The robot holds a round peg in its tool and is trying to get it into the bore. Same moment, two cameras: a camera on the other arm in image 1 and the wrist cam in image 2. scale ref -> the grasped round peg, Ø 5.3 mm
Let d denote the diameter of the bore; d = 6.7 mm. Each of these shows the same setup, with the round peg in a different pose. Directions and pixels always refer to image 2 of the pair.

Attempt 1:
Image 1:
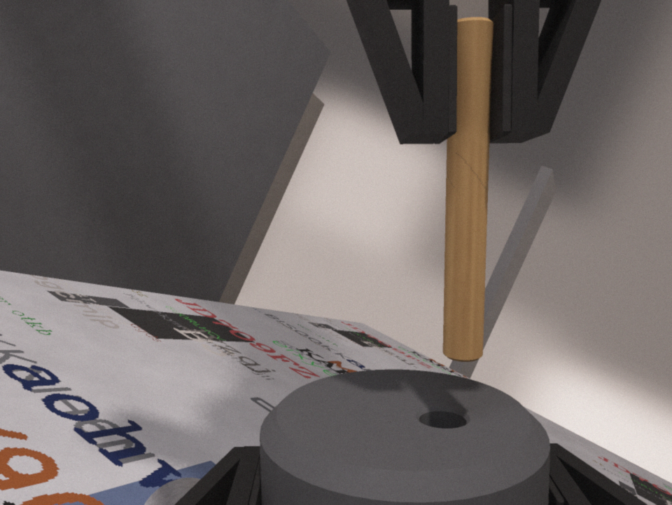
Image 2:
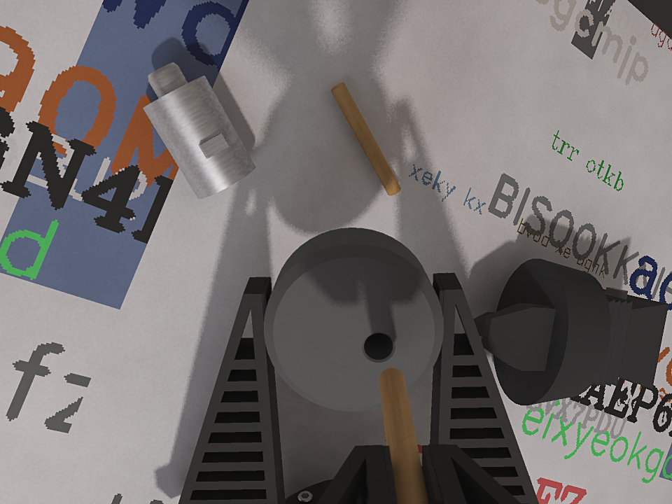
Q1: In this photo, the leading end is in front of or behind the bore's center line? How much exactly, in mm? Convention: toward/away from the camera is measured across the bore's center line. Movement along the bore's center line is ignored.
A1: 2.9 mm behind
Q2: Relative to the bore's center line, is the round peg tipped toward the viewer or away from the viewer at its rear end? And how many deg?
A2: 3.1° away
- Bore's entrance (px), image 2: [378, 347]
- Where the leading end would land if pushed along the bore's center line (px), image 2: [387, 357]

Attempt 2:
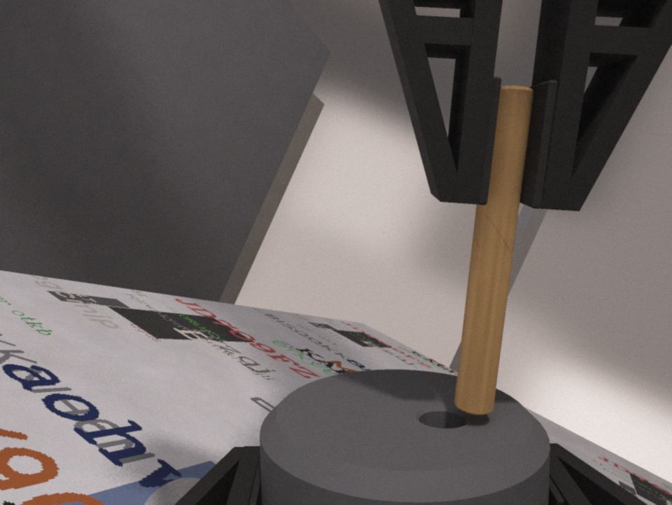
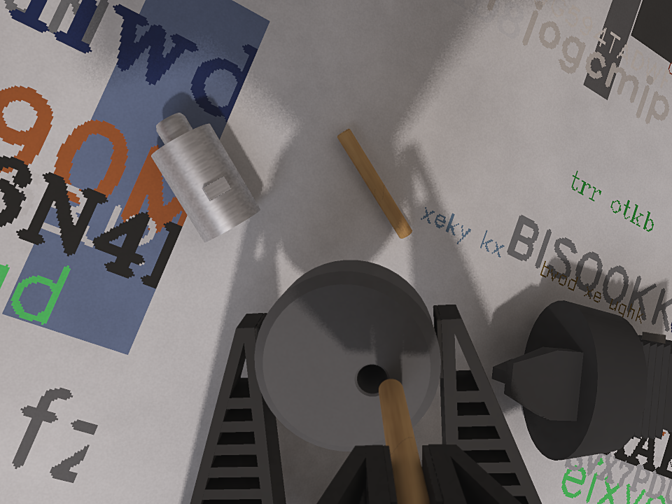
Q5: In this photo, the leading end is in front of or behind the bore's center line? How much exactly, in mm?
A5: 1.2 mm behind
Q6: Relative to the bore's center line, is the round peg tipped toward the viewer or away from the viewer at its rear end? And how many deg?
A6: 4.6° away
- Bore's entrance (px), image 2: [372, 379]
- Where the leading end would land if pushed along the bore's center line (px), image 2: [390, 386]

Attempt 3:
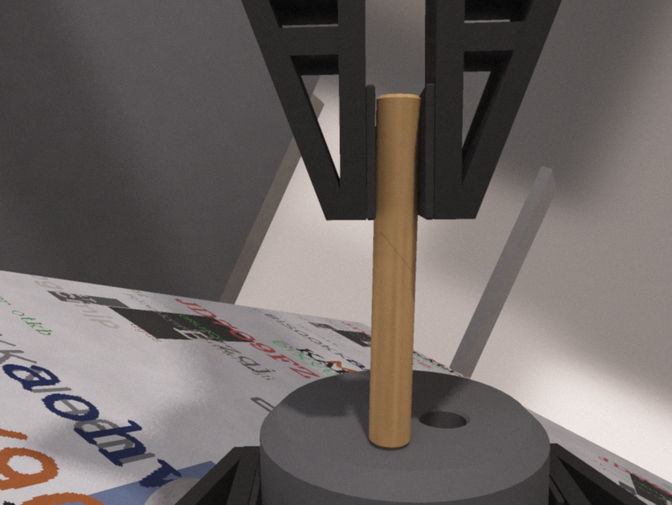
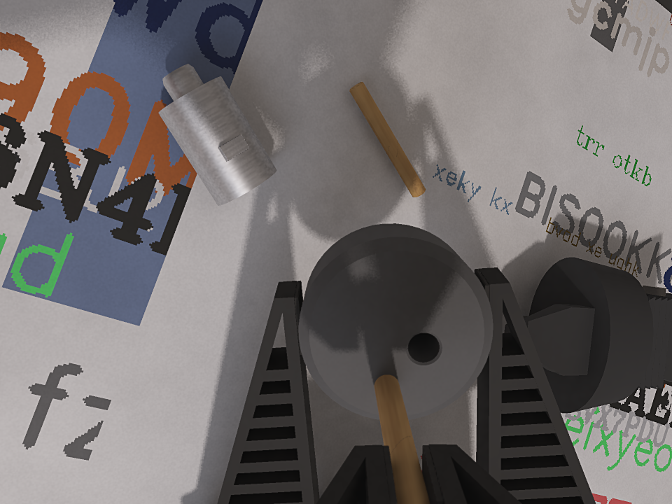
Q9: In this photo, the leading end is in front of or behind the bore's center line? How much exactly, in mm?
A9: 5.9 mm behind
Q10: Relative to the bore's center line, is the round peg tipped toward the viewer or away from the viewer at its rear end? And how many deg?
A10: 2.4° away
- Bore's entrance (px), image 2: [424, 348]
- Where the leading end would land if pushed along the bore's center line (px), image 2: [386, 384]

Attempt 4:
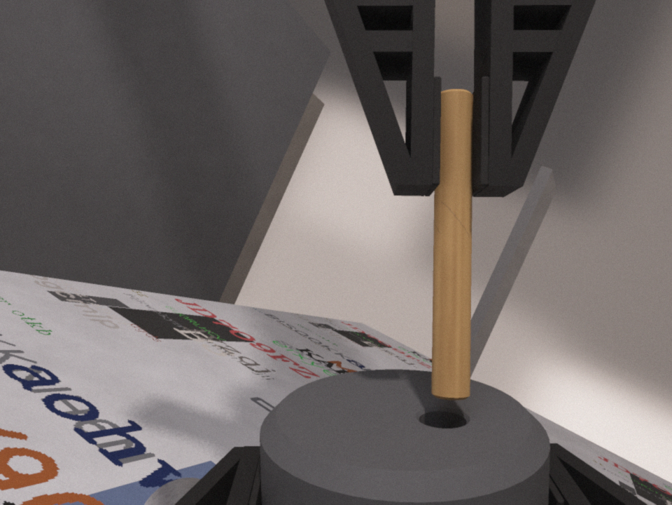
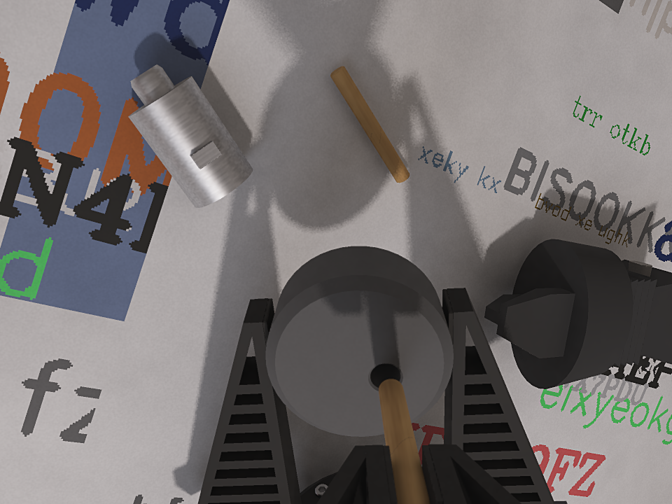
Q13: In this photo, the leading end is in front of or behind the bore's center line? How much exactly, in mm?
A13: 0.8 mm behind
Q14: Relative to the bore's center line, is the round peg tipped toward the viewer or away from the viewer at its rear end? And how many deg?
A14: 9.1° toward
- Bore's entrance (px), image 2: [385, 377]
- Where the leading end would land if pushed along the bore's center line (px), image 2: [389, 380]

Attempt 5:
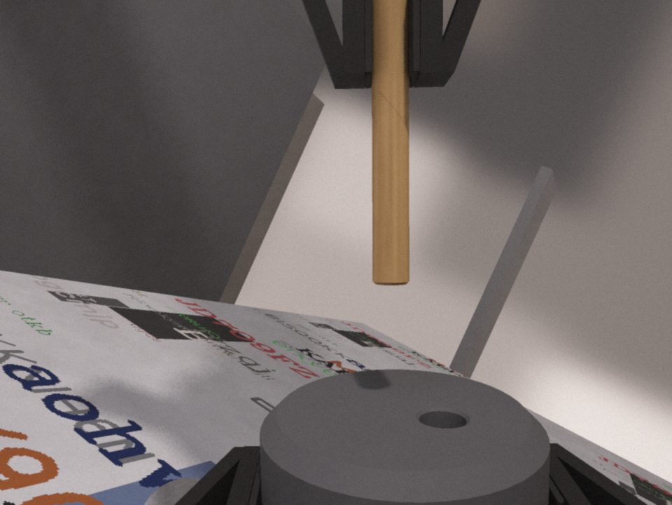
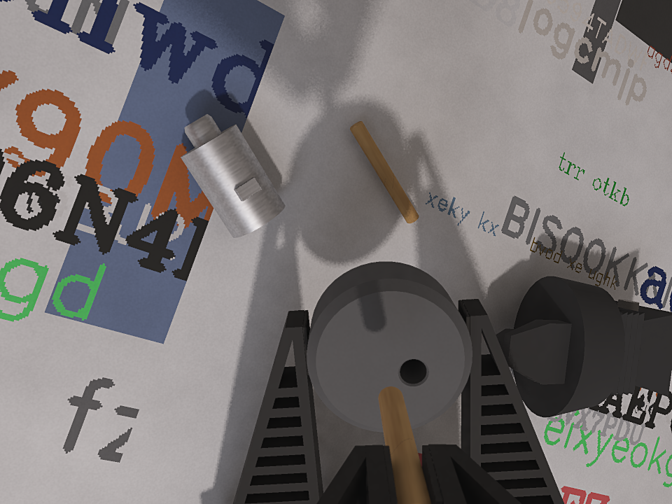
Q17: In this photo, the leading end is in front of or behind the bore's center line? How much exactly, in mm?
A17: 4.6 mm in front
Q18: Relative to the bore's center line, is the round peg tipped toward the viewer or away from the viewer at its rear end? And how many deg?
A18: 4.6° toward
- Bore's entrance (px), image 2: [413, 372]
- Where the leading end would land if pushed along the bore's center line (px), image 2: [384, 361]

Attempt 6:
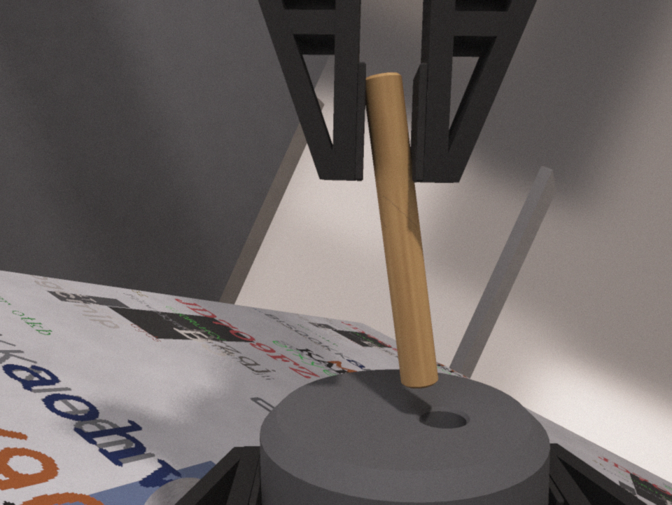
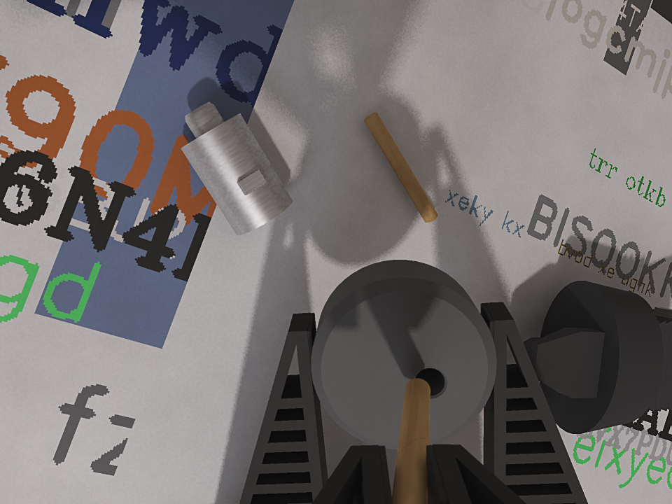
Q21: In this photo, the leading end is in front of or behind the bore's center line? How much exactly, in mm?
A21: 1.6 mm in front
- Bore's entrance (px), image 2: [430, 383]
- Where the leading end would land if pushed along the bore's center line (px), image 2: [415, 379]
